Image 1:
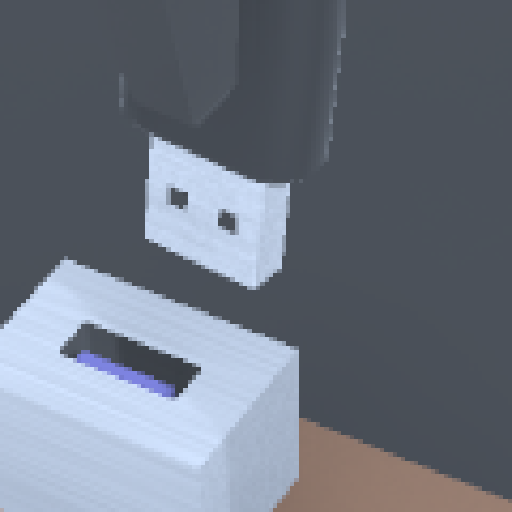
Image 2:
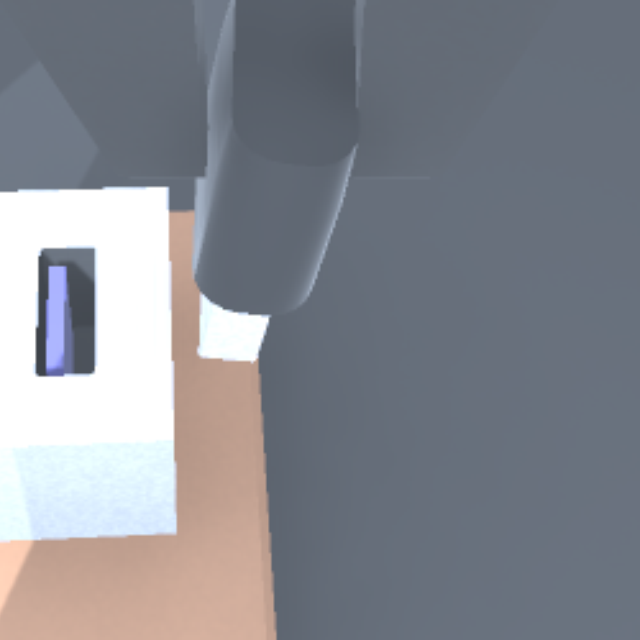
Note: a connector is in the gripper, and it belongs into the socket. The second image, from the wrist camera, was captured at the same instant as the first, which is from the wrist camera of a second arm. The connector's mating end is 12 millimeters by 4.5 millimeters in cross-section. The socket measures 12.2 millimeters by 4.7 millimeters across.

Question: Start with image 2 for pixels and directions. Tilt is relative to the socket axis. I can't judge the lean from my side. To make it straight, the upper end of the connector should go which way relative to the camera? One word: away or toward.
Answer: away
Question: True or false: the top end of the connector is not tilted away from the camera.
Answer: True
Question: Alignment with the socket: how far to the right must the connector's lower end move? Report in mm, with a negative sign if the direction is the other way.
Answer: -13
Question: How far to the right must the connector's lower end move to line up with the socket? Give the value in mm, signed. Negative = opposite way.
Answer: -13
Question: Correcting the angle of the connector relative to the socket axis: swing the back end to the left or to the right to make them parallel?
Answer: left
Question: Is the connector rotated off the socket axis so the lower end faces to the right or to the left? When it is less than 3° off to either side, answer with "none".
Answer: left
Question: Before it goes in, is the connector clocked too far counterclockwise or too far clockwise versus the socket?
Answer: clockwise
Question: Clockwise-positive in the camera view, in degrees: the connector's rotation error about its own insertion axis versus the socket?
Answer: 4°
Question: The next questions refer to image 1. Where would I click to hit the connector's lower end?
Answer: [212, 254]
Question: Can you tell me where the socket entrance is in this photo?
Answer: [129, 360]
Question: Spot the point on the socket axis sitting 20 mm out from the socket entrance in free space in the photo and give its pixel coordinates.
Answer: [117, 173]
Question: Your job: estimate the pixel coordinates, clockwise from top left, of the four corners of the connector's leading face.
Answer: [142, 239], [171, 216], [282, 268], [253, 292]
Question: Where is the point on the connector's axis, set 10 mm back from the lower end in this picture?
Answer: [221, 155]
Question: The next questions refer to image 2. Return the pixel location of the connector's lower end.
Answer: [228, 294]
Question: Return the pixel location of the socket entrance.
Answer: [66, 309]
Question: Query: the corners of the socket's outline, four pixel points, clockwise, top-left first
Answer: [39, 248], [96, 246], [95, 374], [34, 376]
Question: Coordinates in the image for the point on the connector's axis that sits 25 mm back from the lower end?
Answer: [283, 101]
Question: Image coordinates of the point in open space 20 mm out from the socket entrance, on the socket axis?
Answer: [49, 154]
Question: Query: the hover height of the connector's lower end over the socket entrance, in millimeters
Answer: 2 mm
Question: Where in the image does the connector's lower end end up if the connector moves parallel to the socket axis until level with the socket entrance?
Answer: [228, 311]
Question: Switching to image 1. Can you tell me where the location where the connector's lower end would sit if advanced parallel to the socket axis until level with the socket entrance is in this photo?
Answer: [212, 274]
